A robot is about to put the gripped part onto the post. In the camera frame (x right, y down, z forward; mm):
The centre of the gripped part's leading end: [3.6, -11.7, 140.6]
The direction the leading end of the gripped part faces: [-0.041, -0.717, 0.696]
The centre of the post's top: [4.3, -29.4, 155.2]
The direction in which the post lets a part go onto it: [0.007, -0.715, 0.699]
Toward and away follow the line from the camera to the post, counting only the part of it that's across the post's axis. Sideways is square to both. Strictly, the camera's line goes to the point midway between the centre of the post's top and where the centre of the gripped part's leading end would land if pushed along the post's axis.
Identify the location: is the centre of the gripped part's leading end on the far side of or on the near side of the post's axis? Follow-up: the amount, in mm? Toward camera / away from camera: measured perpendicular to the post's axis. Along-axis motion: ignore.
1.9 mm to the far side
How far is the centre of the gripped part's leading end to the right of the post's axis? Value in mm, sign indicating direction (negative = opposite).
-0.6
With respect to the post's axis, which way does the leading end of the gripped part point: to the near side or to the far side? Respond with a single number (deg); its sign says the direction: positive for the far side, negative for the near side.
0
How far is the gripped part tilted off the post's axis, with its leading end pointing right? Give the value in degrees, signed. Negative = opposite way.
-3
